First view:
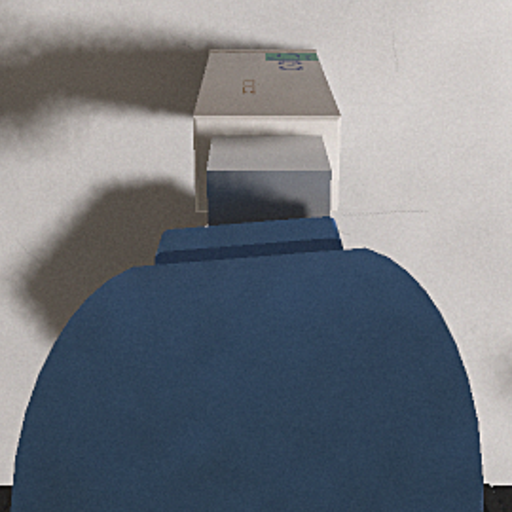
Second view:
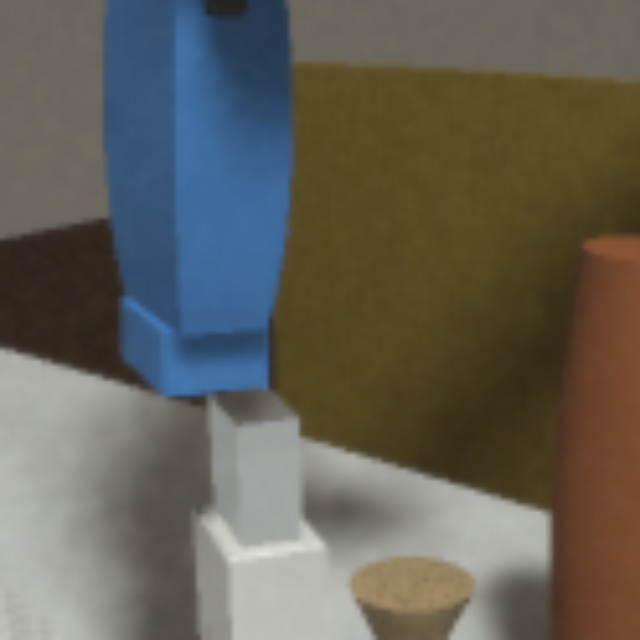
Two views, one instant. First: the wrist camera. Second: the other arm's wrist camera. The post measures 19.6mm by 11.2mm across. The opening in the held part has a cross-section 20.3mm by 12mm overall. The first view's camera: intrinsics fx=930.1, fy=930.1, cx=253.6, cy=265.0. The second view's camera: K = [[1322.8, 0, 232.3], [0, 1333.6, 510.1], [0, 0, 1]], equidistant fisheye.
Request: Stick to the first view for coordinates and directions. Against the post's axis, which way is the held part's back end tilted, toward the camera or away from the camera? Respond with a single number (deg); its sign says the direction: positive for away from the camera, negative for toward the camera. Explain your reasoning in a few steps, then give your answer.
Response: Leading end at (253, 278)
50 mm back along its center line: (253, 442)
If it were straight, that would be at (253, 460)
The difference has a component of 17.6 px toward the camera
At about 8.06 px/mm, that's 17.6 / 8.06 = 2.2 mm
Its back end leans asin(2.2 / 50) = 3° that way, so its leading end points away from the camera
Answer: -3
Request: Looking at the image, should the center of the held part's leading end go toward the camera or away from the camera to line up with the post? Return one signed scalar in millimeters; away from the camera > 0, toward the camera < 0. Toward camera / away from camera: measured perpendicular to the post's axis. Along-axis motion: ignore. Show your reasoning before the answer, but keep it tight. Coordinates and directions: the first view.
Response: The first view: leading end at (253, 278), post at (268, 204)
The second view: leading end at (192, 372), post at (252, 405)
Let g be the gap along the axis, d the offset away from the first view's camera, and s the offset to the right in the first view
s ≈ -2.8 mm
In the first view it looks 11.4 mm out along the axis: 0.31 g + 0.95 d + 0.03 s = 11.4
In the second view it looks 6.2 mm out along the axis: 0.95 g - 0.09 d - 0.3 s = 6.2
Solving: g = 6.6 mm, d = 9.9 mm
Answer: -9.9
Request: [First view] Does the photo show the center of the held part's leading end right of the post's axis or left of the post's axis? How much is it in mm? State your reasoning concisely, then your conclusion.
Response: Leading end at (253, 278), post at (268, 204)
Gap along the axis ≈ 6.6 mm
Pushed straight on, it lands at (253, 263)
Its miss has a component of 17.3 px left
Scale that way ≈ 6.22 px/mm
Offset = 17.3 / 6.22 = 2.8 mm
Answer: Left, 2.8 mm
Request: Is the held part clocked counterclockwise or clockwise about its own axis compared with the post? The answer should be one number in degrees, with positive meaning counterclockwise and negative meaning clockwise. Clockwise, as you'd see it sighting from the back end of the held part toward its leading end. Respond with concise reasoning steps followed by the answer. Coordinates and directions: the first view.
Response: Across its leading end, its midline runs from (167, 285) to (338, 271)
Matched to the post, that would run from (166, 279) to (339, 278)
So it's rolled about 5° counterclockwise
Answer: 5
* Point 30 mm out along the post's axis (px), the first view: (272, 277)
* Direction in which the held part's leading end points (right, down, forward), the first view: [0.00, -0.33, 0.94]
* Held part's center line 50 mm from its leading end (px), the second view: (189, 83)
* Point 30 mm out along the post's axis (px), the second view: (245, 237)
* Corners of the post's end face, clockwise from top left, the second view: (208, 393), (267, 386), (299, 418), (236, 426)
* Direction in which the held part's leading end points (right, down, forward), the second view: [0.00, 0.93, 0.37]
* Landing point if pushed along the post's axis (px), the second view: (194, 408)
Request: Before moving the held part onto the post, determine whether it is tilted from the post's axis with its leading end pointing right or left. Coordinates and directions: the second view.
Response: Left
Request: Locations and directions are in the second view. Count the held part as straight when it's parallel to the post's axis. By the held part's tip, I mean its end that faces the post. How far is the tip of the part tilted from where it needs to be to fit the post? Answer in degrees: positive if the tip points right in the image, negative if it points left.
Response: -2°
